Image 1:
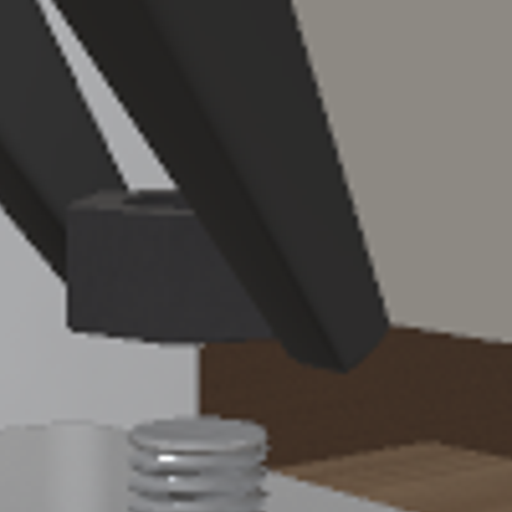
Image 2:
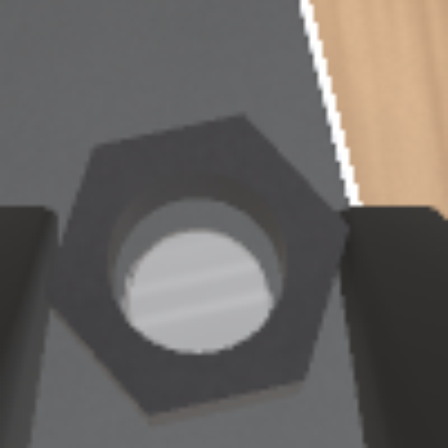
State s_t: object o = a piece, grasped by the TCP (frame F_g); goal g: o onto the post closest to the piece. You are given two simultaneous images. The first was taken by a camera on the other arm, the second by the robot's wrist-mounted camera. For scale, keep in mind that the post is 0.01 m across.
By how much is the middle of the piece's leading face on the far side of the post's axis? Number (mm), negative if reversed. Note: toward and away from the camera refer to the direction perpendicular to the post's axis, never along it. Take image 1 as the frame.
0.0
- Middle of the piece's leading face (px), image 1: [198, 325]
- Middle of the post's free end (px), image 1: [197, 430]
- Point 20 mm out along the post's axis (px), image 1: [199, 137]
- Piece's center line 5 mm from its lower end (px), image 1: [198, 252]
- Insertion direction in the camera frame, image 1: [0.00, 0.98, 0.22]
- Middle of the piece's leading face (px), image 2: [197, 282]
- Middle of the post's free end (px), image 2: [197, 300]
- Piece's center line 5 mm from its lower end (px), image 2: [197, 270]
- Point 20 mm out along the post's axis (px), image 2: [196, 246]
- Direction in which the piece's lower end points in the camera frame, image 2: [0.00, 0.36, 0.93]
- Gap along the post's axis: 7.3 mm
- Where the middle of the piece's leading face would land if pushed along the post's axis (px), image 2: [197, 300]
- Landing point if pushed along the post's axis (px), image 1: [198, 430]
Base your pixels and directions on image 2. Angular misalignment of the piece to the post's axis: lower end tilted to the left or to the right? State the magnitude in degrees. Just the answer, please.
Right, 0.2 degrees
